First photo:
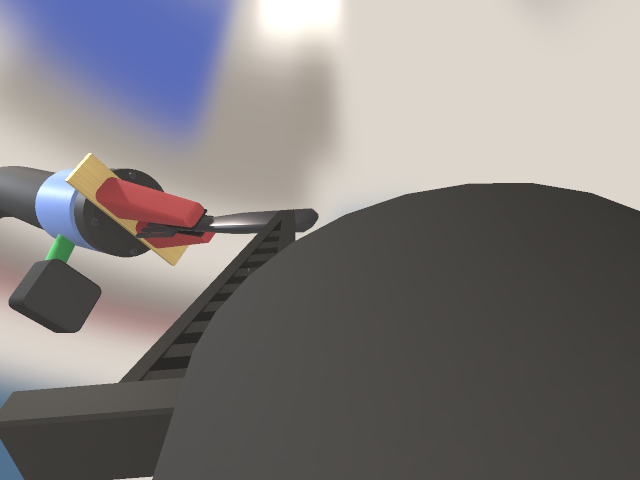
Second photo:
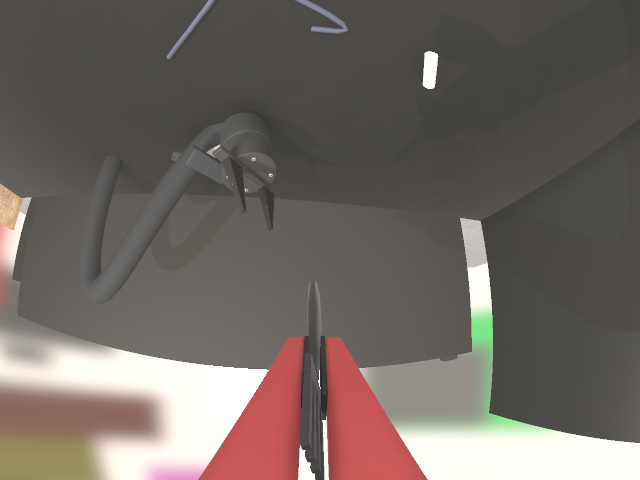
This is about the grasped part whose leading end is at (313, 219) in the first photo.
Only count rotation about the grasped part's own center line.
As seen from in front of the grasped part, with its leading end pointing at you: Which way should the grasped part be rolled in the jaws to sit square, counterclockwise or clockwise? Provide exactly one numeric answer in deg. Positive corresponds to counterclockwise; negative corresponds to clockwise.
+12
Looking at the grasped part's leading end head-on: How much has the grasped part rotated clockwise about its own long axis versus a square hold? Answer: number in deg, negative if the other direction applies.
+12
